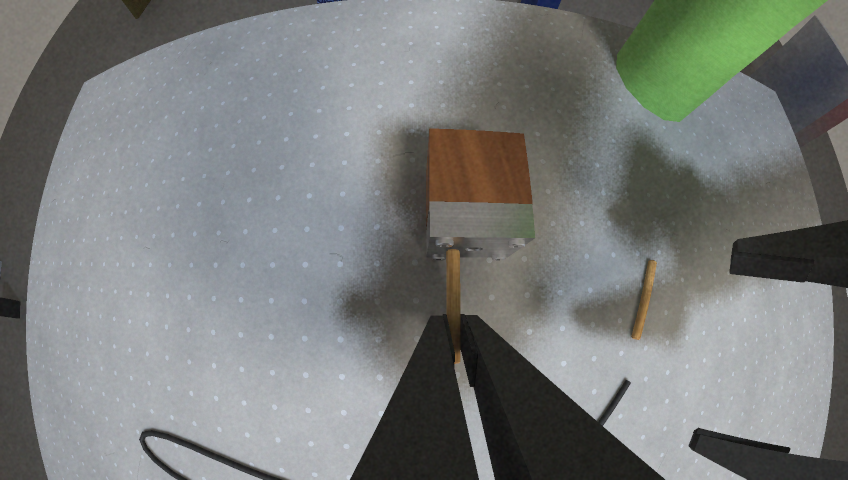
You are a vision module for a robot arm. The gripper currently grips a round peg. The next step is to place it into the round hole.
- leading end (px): [452, 250]
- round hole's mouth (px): [474, 249]
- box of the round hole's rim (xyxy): [466, 247, 481, 250]
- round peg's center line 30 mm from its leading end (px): [453, 327]
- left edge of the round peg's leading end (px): [447, 250]
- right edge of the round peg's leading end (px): [458, 250]
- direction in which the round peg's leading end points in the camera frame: [0.00, -0.97, 0.23]
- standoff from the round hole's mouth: 1.2 mm
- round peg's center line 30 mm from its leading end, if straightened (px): [453, 327]
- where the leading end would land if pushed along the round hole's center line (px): [452, 247]

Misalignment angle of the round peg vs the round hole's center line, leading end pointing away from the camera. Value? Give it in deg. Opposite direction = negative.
0.0

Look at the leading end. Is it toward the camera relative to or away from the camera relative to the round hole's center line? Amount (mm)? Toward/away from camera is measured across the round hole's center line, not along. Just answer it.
toward, 4.9 mm

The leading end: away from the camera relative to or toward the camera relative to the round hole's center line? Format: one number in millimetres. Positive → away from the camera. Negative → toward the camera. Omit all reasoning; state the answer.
-4.9

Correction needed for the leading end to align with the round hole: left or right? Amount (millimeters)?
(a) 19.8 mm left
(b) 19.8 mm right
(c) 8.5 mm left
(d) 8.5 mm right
d

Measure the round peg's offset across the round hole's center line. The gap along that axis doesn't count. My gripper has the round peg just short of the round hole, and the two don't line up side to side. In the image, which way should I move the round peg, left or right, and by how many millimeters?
Right, 8.5 mm
